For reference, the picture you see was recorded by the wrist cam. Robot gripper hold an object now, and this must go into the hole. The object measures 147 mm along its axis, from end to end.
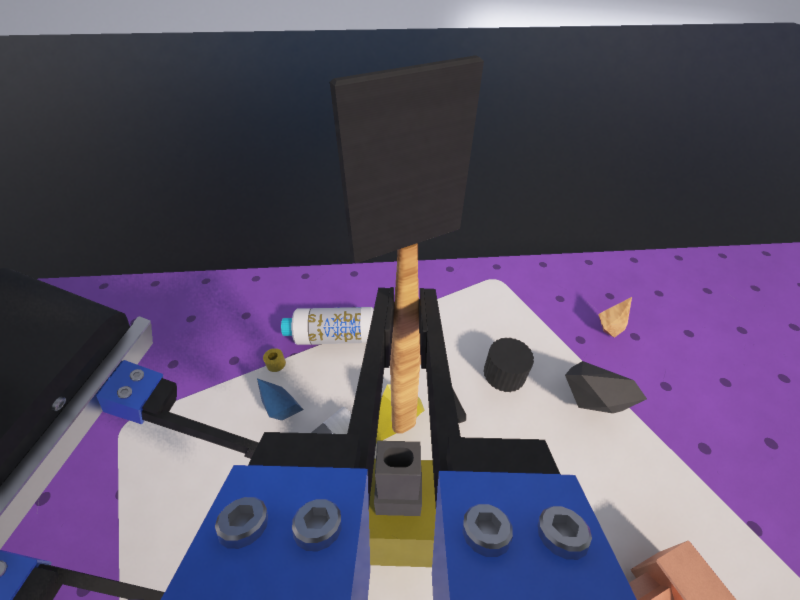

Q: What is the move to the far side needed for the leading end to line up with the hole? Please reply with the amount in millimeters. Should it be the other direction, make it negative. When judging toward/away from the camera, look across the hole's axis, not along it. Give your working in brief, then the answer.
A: Leading end at x=403, y=428, hole at x=398, y=457
Gap along the axis ≈ 4.6 mm
Pushed straight in, it lands at x=403, y=432
Its miss has a component of 24.9 px to the far side
Scale that way ≈ 2.16 px/mm
Offset = 24.9 / 2.16 = 11.5 mm
Answer: -11.5

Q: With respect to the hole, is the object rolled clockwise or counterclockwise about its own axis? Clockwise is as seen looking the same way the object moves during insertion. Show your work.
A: Across its leading end, its midline runs from x=397, y=431 to x=410, y=424
Matched to the hole, that would run from x=396, y=427 to x=411, y=428
So it's rolled about 29° counterclockwise
Answer: Counterclockwise

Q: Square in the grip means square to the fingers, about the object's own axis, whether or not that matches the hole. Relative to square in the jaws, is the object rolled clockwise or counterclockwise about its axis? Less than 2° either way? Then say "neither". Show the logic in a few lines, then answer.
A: Across its leading end, its midline runs from x=397, y=431 to x=410, y=424
Square in the fingers, that would run from x=396, y=427 to x=411, y=428
So it's rolled about 29° counterclockwise
Answer: Counterclockwise
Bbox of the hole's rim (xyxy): [383, 447, 413, 467]
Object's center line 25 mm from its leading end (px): x=404, y=401
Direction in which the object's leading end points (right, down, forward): [0.00, 0.68, 0.73]
